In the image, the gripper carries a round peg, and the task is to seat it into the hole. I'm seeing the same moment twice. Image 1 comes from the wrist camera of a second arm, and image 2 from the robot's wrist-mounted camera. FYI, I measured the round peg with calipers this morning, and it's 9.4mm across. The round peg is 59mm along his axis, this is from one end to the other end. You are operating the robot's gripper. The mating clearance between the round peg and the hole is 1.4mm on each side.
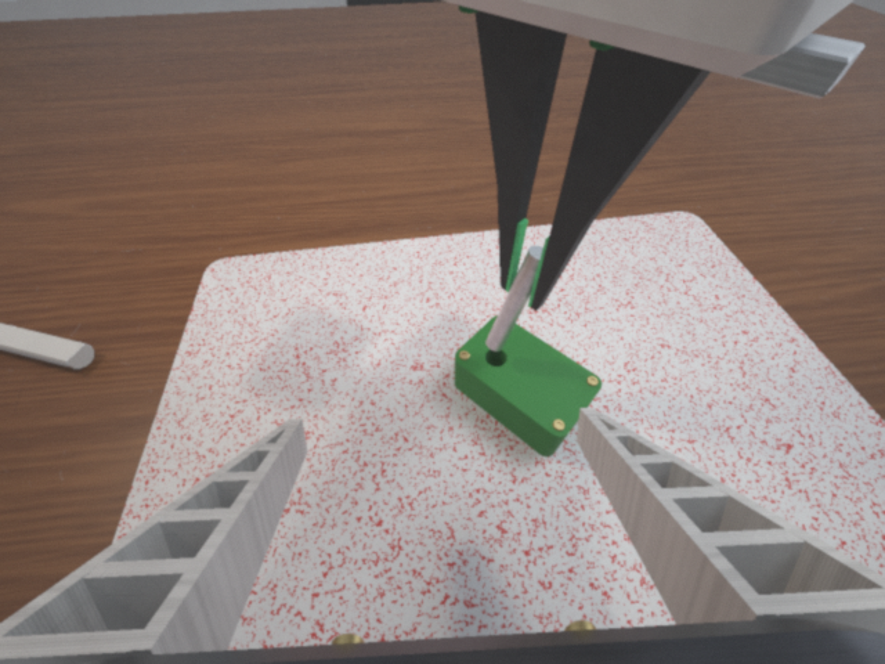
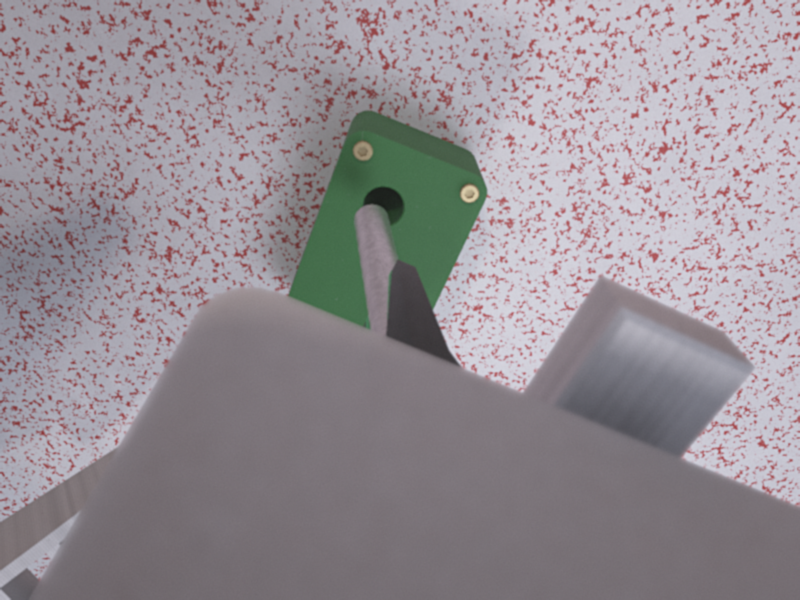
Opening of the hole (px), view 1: (496, 357)
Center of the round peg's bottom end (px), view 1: (494, 343)
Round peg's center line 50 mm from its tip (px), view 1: (531, 270)
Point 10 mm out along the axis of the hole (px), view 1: (497, 346)
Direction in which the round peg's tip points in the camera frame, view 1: [-0.20, 0.63, 0.75]
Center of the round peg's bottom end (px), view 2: (371, 220)
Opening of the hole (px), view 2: (383, 206)
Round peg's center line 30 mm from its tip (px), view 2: (383, 282)
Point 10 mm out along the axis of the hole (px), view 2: (382, 218)
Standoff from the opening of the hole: 15.9 mm
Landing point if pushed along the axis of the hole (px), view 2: (373, 201)
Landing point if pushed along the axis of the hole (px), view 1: (491, 360)
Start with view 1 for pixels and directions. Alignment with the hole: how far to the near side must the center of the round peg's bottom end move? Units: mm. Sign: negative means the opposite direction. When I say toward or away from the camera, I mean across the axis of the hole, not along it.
-2.7
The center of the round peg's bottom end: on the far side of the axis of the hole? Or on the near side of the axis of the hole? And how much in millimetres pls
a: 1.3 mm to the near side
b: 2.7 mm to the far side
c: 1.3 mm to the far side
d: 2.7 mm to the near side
d
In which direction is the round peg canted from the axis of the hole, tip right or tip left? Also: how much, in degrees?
Left, 11 degrees
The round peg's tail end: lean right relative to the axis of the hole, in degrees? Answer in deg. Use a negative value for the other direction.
11
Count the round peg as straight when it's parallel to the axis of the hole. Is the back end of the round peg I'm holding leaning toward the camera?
No.
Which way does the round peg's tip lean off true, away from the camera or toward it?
Toward
